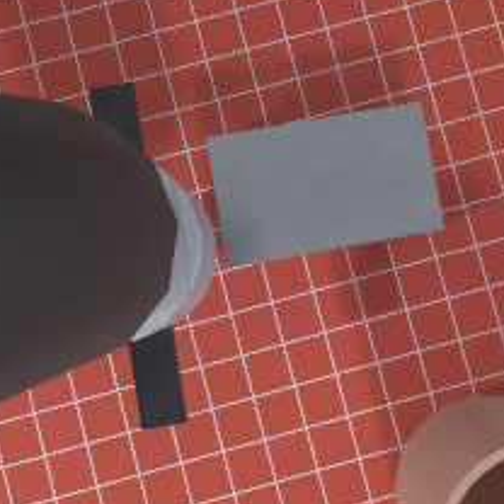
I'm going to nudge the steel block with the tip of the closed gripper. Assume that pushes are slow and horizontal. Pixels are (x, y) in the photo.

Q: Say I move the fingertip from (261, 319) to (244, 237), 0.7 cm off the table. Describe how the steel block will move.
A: It slides, and turns clockwise by about 25° (seen from above).
